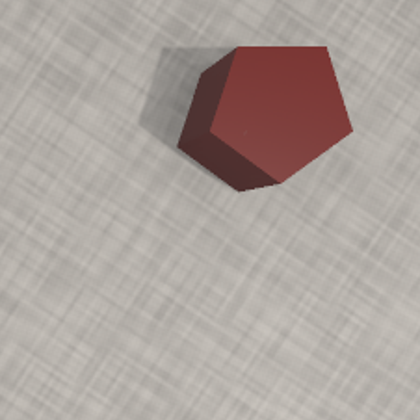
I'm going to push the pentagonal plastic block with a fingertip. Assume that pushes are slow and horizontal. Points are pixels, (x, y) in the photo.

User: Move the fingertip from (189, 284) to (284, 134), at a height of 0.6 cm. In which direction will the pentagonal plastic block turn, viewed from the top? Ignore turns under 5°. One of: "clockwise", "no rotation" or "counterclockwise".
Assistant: counterclockwise
